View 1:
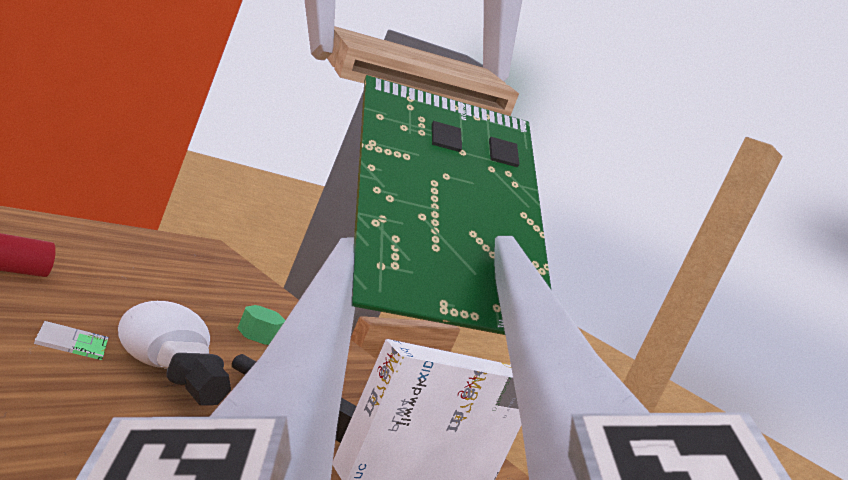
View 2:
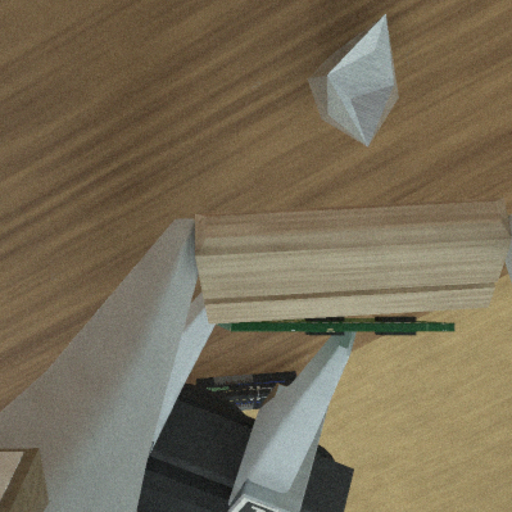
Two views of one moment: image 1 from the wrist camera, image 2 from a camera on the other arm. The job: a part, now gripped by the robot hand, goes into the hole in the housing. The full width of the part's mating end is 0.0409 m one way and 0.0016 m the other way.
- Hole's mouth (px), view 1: [433, 85]
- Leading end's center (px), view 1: [449, 100]
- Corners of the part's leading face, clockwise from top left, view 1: [367, 74], [528, 120], [525, 125], [364, 79]
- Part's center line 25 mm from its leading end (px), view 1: [452, 182]
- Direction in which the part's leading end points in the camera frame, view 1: [0.00, -0.81, 0.59]
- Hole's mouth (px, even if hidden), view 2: [347, 296]
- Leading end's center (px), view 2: [345, 327]
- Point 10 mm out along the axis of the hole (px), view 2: [345, 322]
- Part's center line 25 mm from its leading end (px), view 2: [322, 324]
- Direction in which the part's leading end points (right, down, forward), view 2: [0.16, -0.11, -0.98]
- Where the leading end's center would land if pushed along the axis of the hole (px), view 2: [347, 296]
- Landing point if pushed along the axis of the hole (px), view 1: [433, 85]
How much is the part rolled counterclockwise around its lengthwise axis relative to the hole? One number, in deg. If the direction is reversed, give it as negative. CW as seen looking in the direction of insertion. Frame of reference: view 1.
2
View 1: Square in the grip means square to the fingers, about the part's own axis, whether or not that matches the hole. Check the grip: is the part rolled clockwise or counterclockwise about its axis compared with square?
Clockwise
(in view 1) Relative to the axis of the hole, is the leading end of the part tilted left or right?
Right
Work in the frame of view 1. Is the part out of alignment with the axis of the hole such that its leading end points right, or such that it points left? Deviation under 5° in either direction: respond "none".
Right
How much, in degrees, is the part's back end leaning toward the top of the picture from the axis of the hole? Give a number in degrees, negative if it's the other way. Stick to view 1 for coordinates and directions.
-23
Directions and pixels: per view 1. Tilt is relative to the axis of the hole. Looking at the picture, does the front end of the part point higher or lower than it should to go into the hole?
higher
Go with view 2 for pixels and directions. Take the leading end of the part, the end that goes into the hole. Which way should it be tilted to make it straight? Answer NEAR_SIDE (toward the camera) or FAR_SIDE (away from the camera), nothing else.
FAR_SIDE
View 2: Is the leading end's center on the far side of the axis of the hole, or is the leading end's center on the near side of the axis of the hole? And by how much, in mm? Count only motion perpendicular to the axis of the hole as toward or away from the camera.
0.1 mm to the near side
